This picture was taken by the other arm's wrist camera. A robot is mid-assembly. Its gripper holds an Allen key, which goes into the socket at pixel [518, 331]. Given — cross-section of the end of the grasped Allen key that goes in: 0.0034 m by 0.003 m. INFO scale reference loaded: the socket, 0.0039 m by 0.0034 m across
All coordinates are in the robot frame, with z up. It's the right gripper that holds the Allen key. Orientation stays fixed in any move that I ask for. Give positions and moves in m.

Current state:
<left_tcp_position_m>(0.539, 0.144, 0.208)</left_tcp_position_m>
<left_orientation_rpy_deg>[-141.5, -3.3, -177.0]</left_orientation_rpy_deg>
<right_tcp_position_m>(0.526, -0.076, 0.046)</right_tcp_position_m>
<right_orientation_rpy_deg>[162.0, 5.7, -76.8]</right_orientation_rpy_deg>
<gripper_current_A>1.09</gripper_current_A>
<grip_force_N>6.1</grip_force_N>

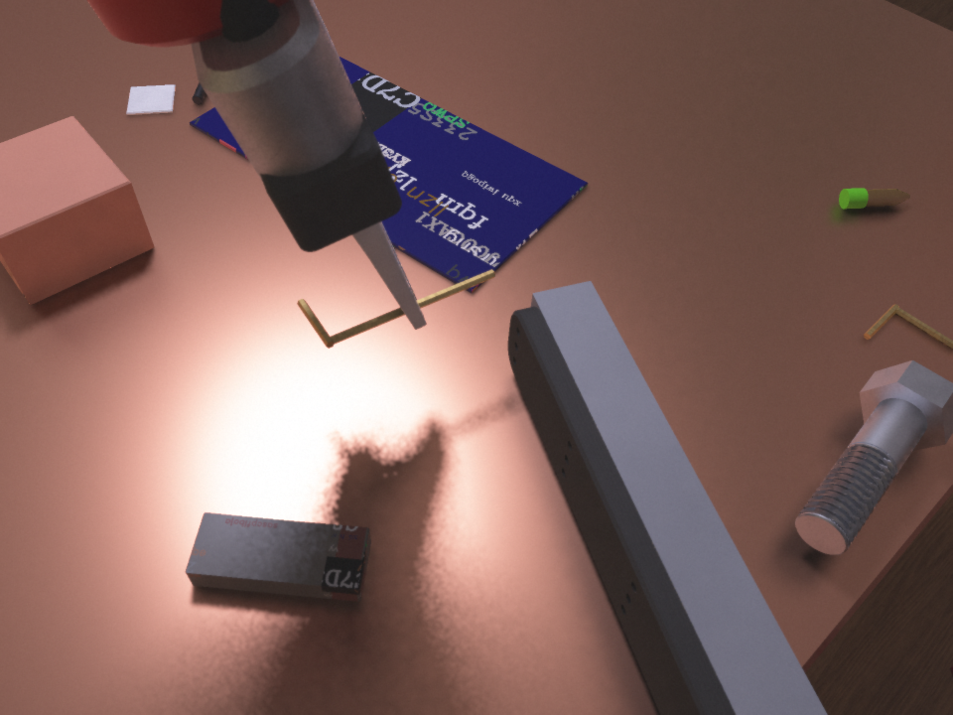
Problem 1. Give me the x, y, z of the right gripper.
(0.526, -0.076, 0.046)
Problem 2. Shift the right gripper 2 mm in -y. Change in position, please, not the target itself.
(0.000, -0.002, 0.000)
